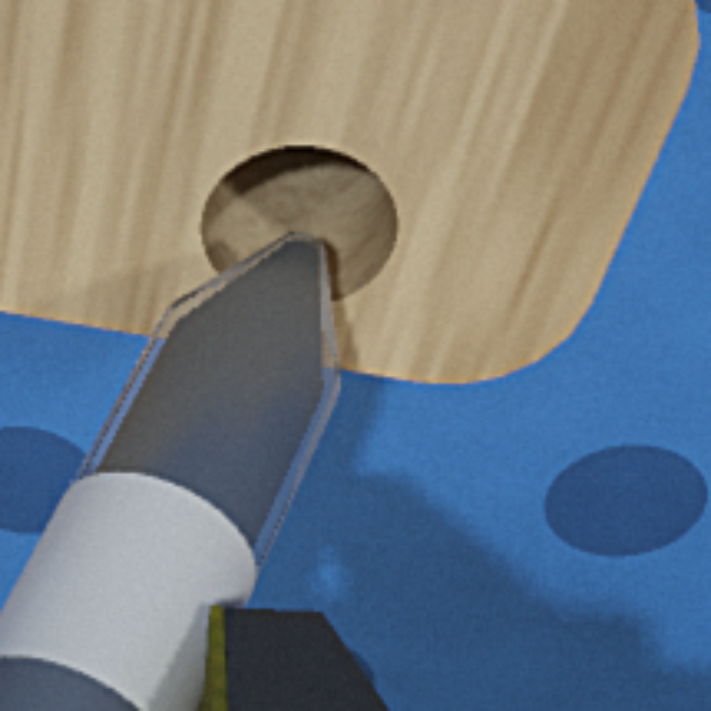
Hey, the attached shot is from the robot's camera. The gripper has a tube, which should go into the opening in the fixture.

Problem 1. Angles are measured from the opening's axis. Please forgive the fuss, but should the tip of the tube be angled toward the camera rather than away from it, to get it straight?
No

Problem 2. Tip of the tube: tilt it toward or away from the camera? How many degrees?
Away, 5.4°
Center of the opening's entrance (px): (298, 229)
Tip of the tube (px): (303, 249)
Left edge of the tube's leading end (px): (281, 244)
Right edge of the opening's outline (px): (397, 230)
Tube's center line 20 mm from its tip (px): (221, 413)
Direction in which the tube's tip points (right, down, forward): [0.40, -0.75, 0.53]
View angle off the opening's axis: 35.6°
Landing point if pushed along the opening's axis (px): (303, 230)
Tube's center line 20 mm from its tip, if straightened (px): (297, 405)
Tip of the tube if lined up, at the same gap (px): (297, 248)
